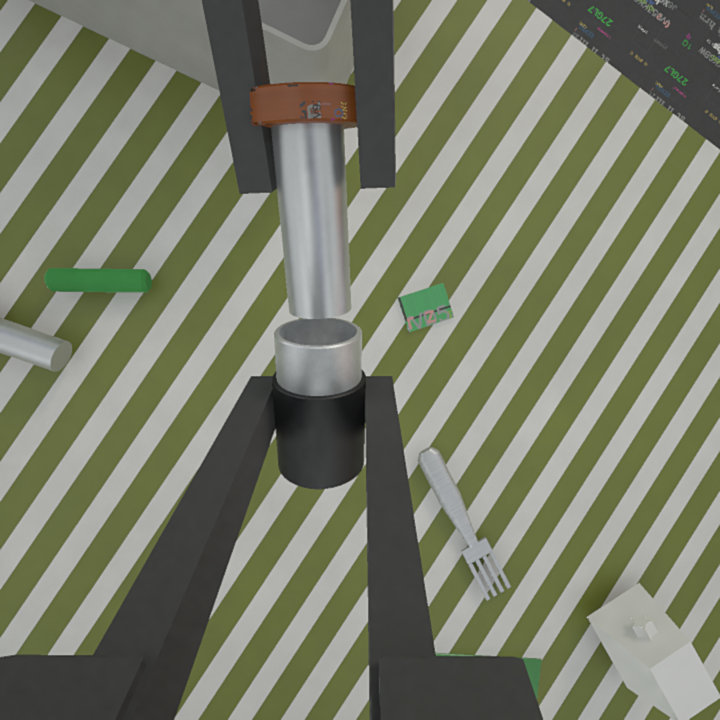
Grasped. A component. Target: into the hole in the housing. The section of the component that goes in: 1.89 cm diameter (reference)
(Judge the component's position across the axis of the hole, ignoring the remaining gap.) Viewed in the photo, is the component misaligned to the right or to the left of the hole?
Right
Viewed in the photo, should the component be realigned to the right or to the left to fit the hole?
Left
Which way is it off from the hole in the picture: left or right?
Right
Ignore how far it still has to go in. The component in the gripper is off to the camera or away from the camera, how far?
Away from the camera, 7.1 mm.
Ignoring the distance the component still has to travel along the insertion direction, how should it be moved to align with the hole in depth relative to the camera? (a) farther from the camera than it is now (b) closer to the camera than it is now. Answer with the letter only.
b
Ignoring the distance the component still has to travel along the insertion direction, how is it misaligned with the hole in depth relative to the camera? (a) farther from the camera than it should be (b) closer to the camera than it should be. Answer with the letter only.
a
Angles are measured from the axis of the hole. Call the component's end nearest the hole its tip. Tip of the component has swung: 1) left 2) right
2
